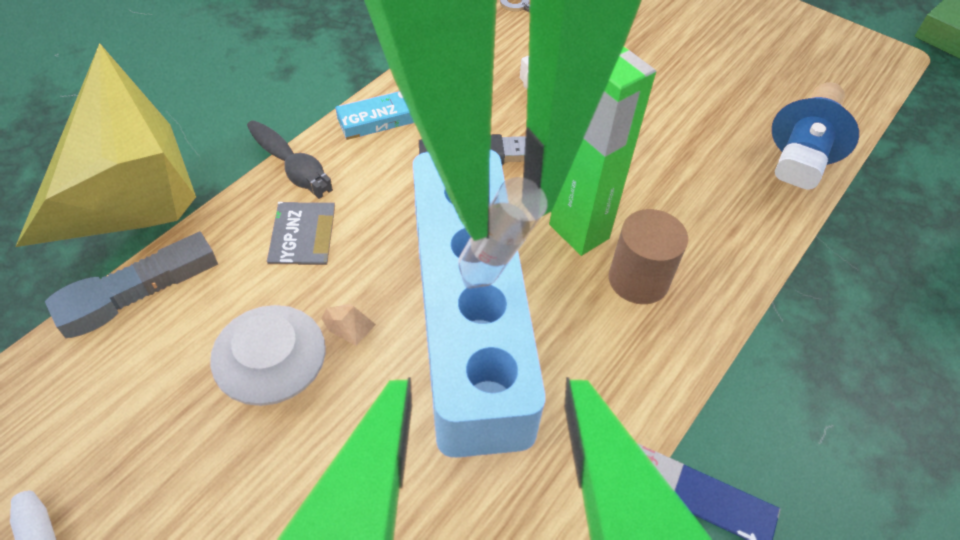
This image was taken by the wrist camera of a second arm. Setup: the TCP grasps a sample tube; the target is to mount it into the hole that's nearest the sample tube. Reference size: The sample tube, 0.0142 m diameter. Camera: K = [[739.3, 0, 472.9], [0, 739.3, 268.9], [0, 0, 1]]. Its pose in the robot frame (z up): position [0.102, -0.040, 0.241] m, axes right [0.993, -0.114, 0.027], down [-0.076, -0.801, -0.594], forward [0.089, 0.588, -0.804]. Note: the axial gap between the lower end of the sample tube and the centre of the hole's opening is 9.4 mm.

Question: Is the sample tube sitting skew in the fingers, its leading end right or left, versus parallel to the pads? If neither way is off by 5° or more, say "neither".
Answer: Left
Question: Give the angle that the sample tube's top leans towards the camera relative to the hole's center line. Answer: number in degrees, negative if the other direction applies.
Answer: 7.8
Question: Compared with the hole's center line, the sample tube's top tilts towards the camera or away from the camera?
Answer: Towards
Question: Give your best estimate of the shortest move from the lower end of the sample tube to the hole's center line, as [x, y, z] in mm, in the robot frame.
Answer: [4.8, -2.0, 0.0]
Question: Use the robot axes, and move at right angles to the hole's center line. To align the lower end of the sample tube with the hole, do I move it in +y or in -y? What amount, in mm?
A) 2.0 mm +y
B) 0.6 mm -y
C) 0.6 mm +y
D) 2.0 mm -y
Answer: D
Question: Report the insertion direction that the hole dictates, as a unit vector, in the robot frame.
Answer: [0.00, 0.00, -1.00]
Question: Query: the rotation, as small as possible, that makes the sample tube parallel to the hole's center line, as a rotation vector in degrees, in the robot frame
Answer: [-10, -14, 0]
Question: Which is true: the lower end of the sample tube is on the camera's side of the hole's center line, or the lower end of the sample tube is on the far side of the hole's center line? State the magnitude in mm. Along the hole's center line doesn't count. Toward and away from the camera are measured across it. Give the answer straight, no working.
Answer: Far side, 1.3 mm
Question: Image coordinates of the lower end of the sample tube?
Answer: [468, 283]
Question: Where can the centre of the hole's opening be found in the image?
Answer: [482, 303]
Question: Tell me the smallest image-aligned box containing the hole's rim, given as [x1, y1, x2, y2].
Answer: [457, 283, 506, 324]
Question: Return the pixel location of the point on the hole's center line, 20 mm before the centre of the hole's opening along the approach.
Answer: [484, 268]
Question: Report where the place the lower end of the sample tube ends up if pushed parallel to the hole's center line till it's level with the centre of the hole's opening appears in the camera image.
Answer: [467, 299]
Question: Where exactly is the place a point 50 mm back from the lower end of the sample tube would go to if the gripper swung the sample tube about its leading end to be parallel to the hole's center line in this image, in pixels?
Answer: [472, 180]
